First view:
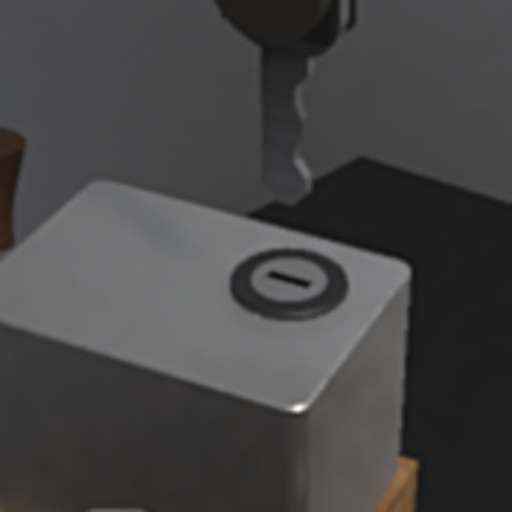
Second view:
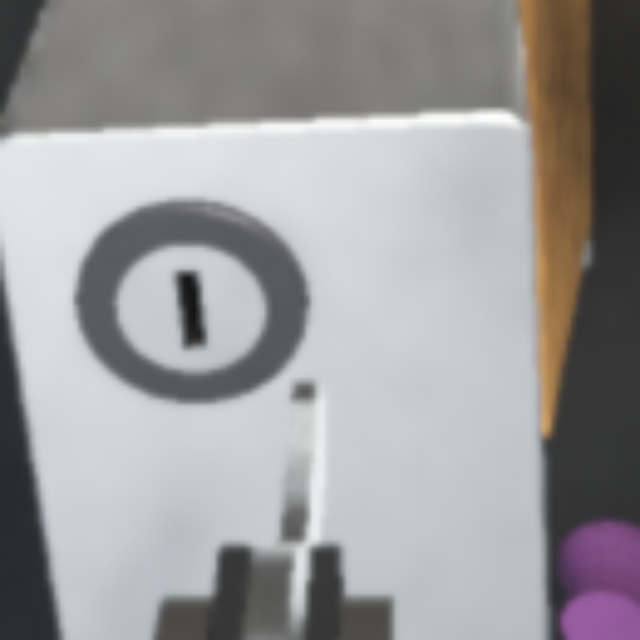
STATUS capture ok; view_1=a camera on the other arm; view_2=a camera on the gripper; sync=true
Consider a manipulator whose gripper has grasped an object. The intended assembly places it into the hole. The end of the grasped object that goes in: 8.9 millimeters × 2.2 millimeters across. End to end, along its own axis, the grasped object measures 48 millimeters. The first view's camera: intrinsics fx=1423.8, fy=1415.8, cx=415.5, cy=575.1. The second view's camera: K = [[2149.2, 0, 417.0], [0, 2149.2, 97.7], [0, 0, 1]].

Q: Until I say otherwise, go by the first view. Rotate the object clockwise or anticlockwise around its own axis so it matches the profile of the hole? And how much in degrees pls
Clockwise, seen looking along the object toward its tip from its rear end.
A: 0°
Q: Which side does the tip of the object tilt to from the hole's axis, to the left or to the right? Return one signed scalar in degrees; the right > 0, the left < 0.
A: 0
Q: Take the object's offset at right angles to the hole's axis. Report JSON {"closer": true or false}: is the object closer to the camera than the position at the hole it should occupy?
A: {"closer": true}
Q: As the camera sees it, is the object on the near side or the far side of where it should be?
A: the near side
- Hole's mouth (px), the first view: (289, 279)
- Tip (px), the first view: (288, 200)
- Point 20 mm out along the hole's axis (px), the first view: (288, 189)
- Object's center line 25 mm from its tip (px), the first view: (287, 66)
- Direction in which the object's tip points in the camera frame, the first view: [-0.06, 0.70, 0.71]
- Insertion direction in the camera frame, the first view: [-0.05, 0.70, 0.71]
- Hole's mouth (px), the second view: (191, 309)
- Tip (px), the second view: (311, 400)
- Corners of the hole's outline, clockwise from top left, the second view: (174, 270), (199, 269), (208, 347), (183, 348)
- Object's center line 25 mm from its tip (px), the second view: (292, 586)
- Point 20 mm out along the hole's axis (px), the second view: (170, 425)
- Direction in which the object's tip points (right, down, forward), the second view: [0.01, -0.45, 0.89]
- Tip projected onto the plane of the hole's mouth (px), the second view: (323, 244)
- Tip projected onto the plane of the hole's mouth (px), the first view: (289, 325)
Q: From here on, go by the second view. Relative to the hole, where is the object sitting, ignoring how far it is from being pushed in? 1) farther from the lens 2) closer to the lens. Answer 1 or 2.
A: 2
